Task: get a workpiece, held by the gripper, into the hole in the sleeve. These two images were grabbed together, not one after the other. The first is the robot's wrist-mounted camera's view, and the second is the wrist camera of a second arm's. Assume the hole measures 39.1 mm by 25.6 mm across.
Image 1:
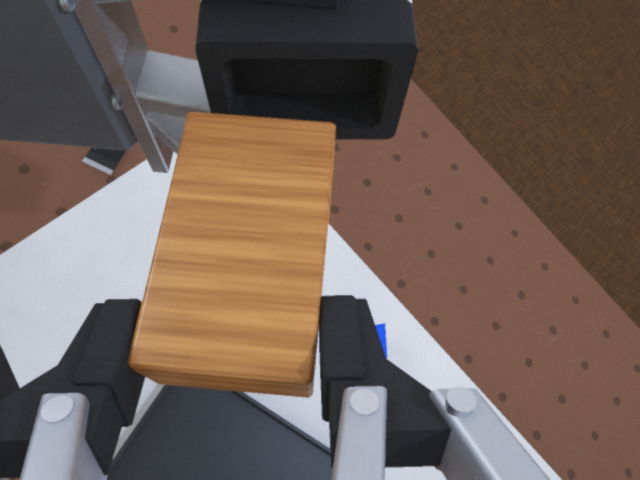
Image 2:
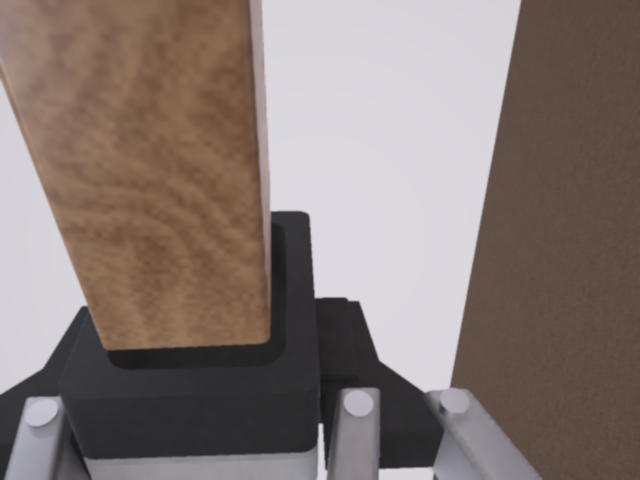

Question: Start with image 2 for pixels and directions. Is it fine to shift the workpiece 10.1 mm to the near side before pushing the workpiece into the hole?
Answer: No. That move goes the wrong way. Swing the workpiece's tail end 6 degrees to the far side, pivoting on its tip. Shift the workpiece 10.1 mm to the far side. Then slide it straight in.
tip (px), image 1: [265, 141]
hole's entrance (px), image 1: [307, 97]
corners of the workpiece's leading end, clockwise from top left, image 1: [190, 111], [332, 122], [330, 167], [206, 157]
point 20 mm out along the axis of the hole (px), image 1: [308, 166]
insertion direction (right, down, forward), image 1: [-0.02, -0.91, 0.41]
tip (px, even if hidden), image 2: [201, 257]
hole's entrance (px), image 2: [211, 282]
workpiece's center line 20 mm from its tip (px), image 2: [180, 129]
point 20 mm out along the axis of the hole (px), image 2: [198, 176]
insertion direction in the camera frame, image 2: [-0.02, 0.84, 0.55]
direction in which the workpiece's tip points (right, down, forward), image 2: [-0.02, 0.77, 0.64]
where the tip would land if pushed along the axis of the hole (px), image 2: [210, 321]
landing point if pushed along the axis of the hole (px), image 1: [266, 100]
